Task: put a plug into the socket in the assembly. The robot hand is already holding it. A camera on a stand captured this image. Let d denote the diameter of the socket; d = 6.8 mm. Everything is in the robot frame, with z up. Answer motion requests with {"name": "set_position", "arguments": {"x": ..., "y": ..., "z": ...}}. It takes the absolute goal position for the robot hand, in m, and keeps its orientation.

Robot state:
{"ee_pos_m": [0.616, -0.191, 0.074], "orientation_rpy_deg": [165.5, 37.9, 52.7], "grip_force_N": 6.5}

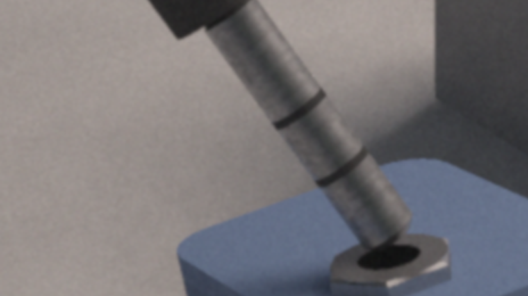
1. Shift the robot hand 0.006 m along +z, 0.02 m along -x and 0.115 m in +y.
{"name": "set_position", "arguments": {"x": 0.596, "y": -0.076, "z": 0.080}}
